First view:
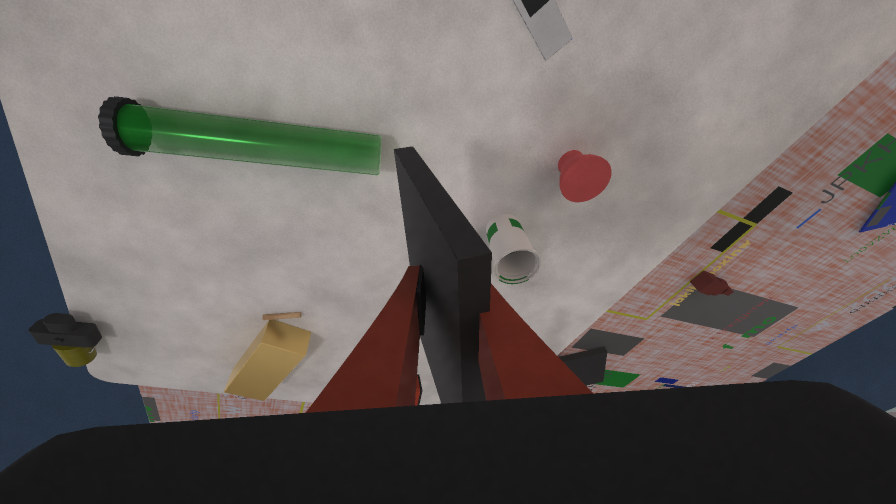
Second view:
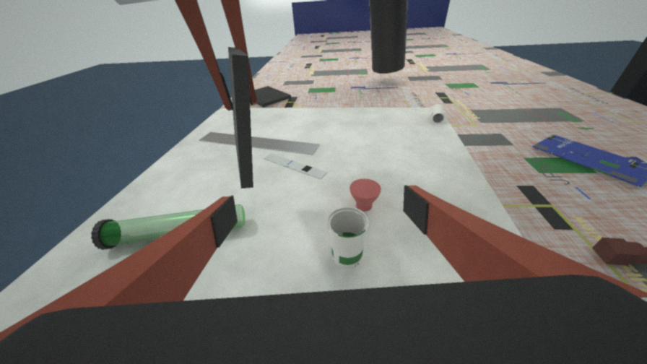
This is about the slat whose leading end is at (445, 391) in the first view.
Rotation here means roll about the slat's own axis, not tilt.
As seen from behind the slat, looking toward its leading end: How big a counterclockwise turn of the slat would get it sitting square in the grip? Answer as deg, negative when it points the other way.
-14.6
